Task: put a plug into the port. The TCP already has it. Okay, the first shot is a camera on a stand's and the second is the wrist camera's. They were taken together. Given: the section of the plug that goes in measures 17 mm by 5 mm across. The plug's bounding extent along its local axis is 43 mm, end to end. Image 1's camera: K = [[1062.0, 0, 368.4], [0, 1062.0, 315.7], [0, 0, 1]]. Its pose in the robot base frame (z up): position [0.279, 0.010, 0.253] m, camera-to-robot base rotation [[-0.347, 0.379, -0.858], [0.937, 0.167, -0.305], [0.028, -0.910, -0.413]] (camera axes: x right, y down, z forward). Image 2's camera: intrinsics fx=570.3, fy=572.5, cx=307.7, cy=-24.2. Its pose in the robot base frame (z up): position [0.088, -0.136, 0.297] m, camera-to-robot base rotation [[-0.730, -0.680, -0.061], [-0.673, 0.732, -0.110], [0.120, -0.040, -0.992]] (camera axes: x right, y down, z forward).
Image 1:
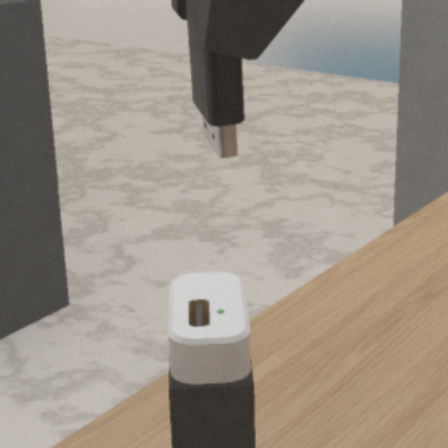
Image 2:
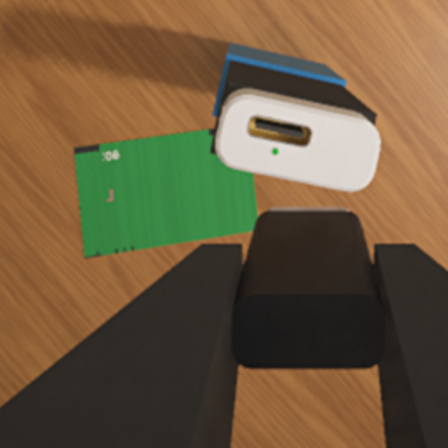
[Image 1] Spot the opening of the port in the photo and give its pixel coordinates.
x=199, y=312
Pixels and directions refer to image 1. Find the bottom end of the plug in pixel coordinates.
x=220, y=145
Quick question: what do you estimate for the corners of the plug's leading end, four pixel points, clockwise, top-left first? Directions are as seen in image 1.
x=202, y=134, x=221, y=131, x=239, y=156, x=219, y=159
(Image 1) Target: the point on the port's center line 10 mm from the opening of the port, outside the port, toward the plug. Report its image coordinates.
x=197, y=277
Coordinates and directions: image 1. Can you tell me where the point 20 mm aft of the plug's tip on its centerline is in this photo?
x=215, y=67
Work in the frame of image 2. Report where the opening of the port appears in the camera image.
x=279, y=131
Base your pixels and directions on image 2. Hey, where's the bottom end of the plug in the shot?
x=308, y=219
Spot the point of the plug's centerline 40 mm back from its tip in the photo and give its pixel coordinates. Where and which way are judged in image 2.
x=308, y=319
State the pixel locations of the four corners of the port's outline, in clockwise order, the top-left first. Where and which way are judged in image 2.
x=251, y=114, x=312, y=127, x=308, y=147, x=246, y=134
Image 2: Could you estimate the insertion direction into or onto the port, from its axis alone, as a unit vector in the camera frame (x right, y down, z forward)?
[-0.12, 0.04, 0.99]
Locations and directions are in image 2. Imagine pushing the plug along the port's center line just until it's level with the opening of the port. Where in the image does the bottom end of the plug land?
x=289, y=159
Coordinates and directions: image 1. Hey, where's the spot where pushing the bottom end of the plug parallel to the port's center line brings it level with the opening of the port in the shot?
x=225, y=305
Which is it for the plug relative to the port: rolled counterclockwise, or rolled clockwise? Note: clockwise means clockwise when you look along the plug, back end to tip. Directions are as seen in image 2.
Counterclockwise
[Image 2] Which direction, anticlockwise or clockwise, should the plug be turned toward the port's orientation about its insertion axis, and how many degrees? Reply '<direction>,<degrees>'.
clockwise,13.1
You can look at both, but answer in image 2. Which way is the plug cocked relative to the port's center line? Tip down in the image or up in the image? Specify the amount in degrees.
Down, 3.4°
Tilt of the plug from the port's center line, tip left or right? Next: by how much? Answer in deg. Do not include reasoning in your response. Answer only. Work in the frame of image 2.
Right, 6.9°
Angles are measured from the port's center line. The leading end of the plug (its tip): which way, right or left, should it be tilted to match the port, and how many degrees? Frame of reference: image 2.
Left, 6.9°
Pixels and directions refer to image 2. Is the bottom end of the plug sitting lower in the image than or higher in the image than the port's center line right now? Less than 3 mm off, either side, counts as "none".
Lower
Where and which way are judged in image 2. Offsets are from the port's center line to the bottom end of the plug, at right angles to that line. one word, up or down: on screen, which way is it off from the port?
down
